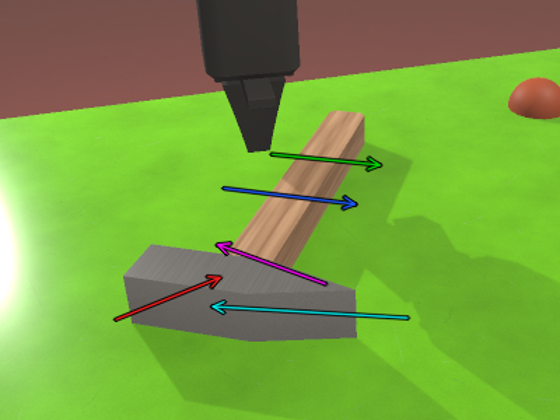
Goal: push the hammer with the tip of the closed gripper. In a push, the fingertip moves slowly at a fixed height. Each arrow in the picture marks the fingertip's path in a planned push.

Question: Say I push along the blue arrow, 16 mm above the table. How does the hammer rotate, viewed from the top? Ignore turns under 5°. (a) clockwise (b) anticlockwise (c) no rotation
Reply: a

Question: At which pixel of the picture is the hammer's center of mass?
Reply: (235, 282)

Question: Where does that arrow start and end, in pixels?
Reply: From (223, 188) to (355, 204)
